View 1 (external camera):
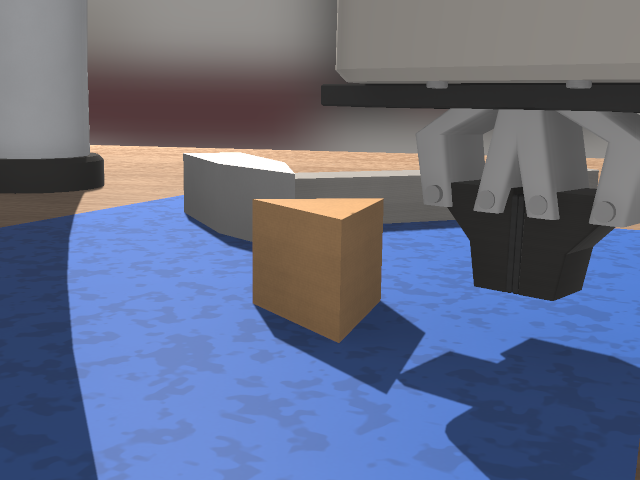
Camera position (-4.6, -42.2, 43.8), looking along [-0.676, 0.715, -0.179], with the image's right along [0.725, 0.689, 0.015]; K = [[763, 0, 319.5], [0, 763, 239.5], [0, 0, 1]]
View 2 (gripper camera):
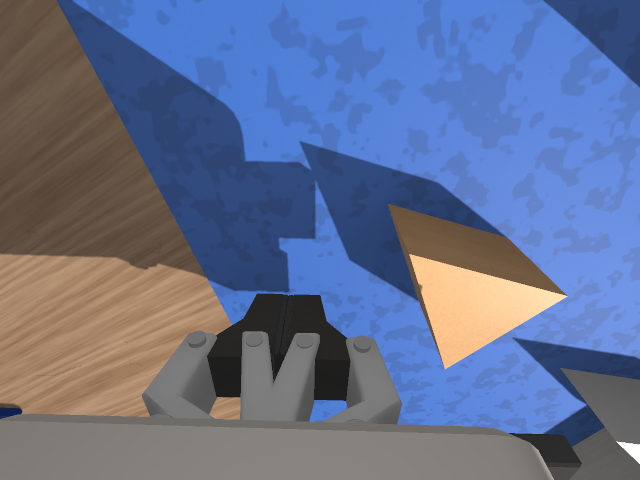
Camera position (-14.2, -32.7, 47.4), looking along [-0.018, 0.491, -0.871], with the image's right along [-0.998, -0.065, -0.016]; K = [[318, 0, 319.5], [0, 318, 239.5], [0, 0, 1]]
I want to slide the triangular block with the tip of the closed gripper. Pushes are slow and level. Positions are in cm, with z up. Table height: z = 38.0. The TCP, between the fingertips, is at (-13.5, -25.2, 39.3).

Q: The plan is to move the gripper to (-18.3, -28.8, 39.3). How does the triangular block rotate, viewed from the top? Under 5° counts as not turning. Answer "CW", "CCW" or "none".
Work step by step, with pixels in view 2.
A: The push goes from (289, 313) to (459, 230).
In view 2, it goes mostly right.
The center of mass is at (453, 276). Projected to the push's height, it's at (450, 272).
The push's line passes above the center of mass.
Pushing right, above the center of mass, turns it clockwise.
Answer: CW
